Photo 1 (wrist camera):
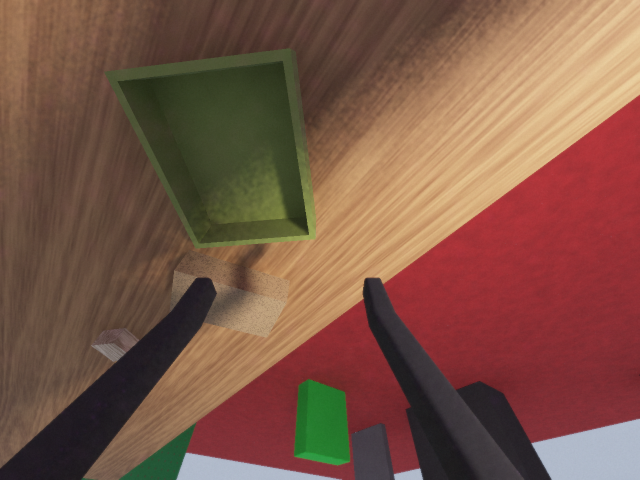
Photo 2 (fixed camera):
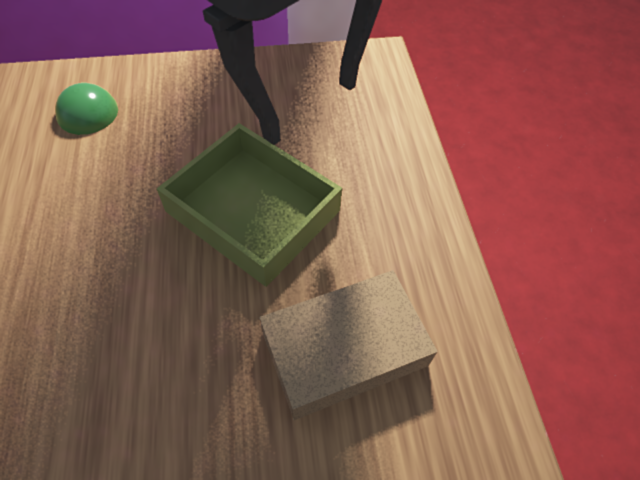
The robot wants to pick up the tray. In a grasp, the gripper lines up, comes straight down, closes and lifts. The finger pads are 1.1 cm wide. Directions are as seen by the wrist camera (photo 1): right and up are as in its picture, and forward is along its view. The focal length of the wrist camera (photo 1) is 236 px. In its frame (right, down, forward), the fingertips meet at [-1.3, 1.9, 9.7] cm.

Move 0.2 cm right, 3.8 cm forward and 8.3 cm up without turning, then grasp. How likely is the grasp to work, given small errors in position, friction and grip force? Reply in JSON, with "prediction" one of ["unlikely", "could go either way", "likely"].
{"prediction": "likely"}

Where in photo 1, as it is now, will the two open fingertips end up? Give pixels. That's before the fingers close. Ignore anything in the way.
[247, 128] and [354, 128]
